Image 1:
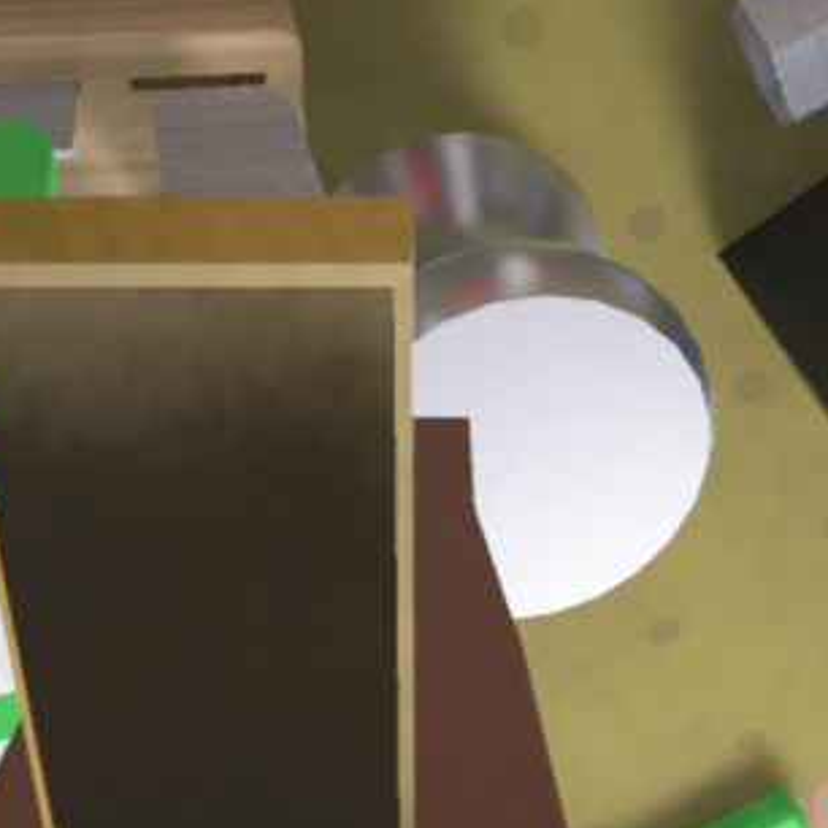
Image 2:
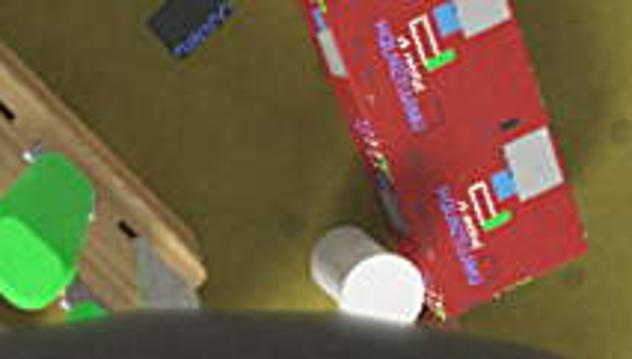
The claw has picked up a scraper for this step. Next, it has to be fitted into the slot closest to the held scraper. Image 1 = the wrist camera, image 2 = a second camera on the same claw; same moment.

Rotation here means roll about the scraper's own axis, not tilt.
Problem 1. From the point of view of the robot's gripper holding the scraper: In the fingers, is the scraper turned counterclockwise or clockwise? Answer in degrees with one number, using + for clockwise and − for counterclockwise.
0.0
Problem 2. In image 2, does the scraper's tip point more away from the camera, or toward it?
Away
